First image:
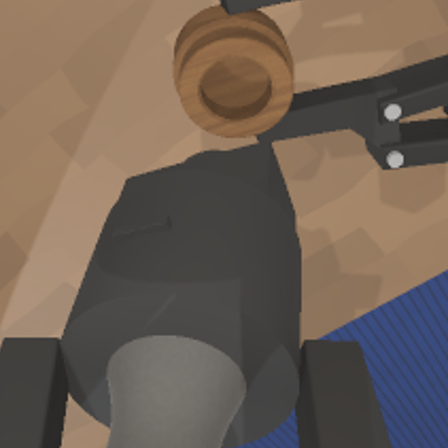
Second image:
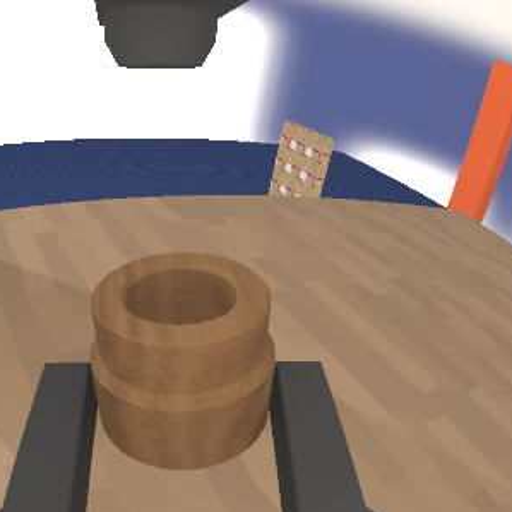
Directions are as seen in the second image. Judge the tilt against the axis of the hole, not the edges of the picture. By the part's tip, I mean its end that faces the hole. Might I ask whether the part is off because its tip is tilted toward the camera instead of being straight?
Yes
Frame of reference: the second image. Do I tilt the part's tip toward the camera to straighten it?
No.
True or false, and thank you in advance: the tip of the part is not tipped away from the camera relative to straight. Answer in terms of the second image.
True
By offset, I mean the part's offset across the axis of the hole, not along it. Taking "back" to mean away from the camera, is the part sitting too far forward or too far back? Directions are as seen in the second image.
too far back
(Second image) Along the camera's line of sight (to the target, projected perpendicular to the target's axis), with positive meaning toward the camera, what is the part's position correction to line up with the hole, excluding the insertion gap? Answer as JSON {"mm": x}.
{"mm": 6.4}
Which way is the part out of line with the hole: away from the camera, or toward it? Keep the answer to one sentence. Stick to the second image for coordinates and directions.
It is out of line away from the camera.
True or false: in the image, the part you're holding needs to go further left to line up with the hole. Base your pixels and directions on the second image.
False
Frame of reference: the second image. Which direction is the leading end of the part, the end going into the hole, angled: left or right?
left
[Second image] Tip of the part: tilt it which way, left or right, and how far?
3° to the right
